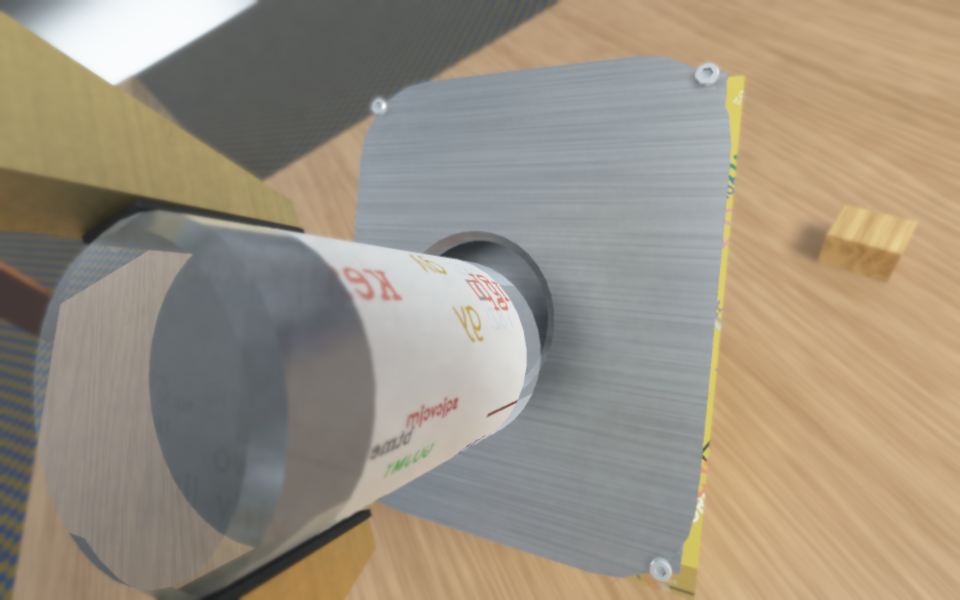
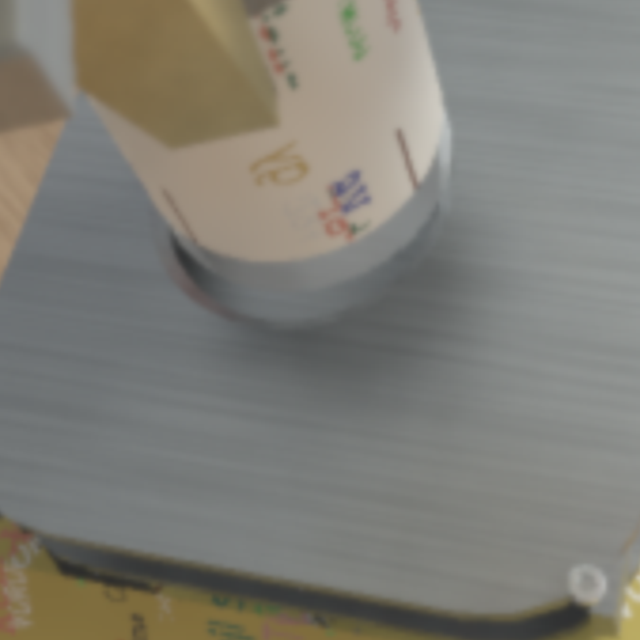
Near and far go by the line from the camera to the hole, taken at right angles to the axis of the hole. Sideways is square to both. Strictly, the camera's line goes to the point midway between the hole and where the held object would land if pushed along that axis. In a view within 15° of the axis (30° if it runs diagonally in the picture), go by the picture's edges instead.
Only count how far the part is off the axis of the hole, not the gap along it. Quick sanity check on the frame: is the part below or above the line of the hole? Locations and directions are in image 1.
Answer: Below

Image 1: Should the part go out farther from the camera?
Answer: Yes

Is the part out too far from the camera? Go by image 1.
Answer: No
